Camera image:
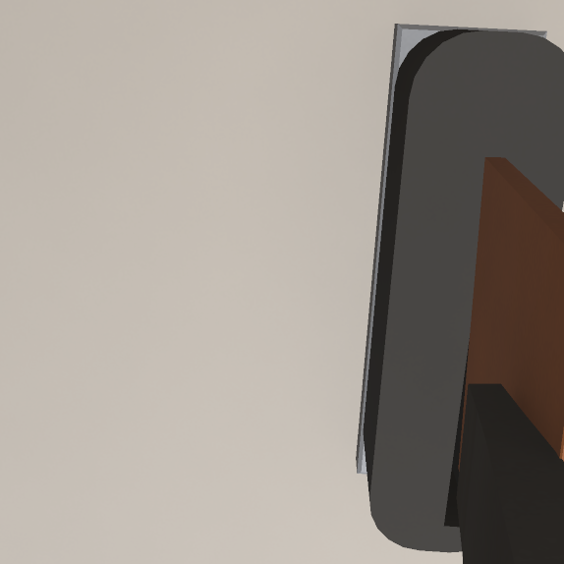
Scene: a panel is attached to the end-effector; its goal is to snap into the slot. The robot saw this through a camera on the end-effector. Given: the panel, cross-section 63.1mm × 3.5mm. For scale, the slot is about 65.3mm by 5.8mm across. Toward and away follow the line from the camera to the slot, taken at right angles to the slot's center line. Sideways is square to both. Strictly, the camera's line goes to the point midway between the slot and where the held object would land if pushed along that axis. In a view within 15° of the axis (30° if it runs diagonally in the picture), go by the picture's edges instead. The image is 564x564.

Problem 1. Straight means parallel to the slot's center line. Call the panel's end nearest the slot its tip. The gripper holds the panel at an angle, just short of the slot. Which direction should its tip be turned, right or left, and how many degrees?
Left, 2.3 degrees
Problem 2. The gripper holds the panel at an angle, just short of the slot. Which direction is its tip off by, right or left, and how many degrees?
Right, 2.3 degrees
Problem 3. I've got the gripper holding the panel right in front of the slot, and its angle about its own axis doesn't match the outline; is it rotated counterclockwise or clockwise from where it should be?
It's rotated 2.6° counterclockwise from where it should be.
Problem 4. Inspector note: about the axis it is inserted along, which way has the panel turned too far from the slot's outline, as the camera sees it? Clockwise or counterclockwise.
counterclockwise
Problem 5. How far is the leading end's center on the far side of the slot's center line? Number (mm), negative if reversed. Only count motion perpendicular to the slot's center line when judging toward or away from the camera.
-16.5
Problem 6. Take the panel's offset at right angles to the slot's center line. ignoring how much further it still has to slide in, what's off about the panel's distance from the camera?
it's too close
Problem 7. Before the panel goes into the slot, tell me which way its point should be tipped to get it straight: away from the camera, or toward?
Toward
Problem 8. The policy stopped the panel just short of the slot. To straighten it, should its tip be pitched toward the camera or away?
Its tip should be pitched toward the camera.
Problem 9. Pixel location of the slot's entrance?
(475, 392)
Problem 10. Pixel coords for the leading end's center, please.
(479, 322)
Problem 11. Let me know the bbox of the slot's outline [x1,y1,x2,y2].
[443, 237, 512, 527]
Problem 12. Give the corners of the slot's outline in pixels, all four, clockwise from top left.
(482, 237), (512, 239), (469, 527), (443, 526)
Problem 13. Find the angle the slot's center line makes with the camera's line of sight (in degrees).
24.7°
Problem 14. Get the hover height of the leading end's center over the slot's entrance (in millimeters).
7.1 mm
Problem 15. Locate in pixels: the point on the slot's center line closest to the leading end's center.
(481, 406)
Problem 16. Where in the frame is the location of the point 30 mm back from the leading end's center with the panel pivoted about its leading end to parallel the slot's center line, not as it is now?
(510, 380)
